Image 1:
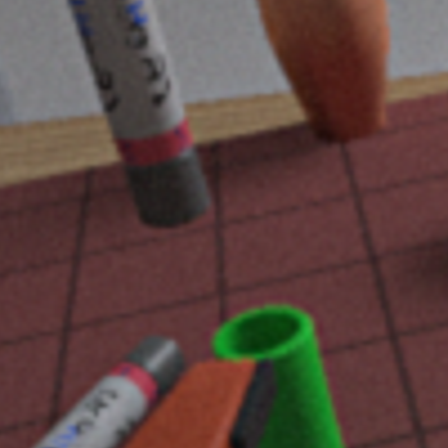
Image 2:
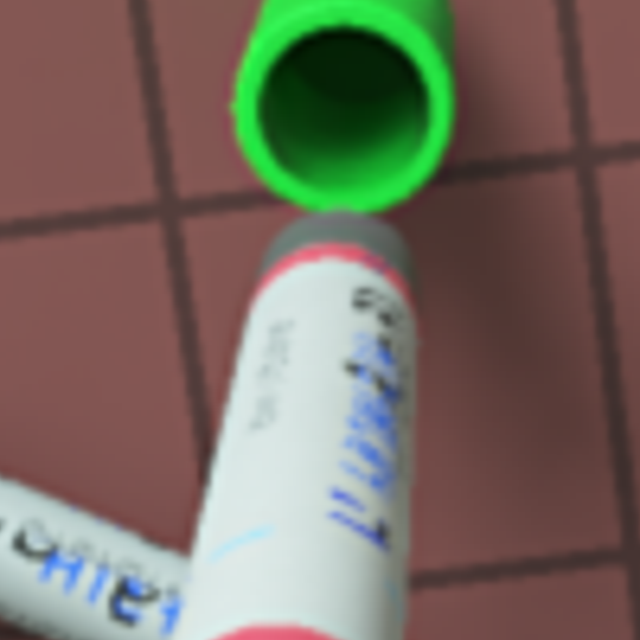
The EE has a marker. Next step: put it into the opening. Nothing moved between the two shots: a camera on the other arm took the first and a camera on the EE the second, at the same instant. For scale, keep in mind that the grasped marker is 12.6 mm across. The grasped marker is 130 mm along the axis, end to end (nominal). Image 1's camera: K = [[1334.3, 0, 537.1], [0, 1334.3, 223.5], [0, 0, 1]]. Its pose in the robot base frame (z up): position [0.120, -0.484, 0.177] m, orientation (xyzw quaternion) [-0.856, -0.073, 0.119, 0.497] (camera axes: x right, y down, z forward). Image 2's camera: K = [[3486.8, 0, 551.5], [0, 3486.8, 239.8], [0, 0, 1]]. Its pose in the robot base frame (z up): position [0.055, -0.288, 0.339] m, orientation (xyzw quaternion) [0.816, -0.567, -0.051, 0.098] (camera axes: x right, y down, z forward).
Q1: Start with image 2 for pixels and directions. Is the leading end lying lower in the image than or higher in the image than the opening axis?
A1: Lower

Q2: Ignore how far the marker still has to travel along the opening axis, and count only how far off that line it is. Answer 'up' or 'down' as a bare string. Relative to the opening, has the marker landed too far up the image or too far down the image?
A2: down

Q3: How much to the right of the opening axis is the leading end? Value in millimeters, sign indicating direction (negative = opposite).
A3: 0.4
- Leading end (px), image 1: (176, 214)
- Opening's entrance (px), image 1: (261, 332)
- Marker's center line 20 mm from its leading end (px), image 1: (144, 111)
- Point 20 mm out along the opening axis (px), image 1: (235, 240)
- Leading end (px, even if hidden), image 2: (339, 284)
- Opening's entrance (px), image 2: (344, 110)
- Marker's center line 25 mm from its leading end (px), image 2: (327, 369)
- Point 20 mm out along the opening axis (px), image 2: (336, 156)
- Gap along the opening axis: 27.3 mm
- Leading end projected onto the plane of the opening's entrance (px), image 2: (349, 211)
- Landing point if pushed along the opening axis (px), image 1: (214, 341)

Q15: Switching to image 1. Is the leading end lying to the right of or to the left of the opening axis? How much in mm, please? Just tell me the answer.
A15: 8.6 mm left

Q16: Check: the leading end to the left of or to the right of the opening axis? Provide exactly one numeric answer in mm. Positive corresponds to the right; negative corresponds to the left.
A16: -8.6
